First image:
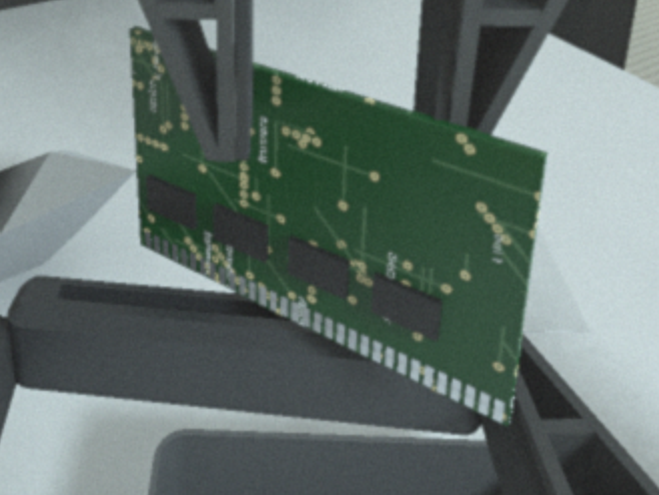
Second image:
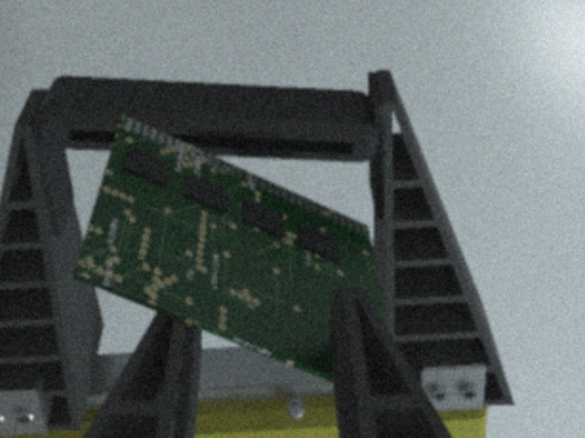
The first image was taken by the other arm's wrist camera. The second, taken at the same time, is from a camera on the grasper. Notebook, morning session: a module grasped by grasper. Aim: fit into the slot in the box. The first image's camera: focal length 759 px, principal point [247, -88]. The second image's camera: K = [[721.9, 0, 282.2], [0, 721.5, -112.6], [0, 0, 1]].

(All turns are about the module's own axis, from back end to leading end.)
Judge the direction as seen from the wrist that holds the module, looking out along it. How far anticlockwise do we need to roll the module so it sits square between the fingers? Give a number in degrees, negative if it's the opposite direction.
30
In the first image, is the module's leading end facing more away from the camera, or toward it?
Away
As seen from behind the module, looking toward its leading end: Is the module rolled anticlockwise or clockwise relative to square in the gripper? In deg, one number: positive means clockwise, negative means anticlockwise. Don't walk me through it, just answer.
30
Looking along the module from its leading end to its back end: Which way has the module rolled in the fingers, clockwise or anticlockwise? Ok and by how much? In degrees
Anticlockwise, 30°
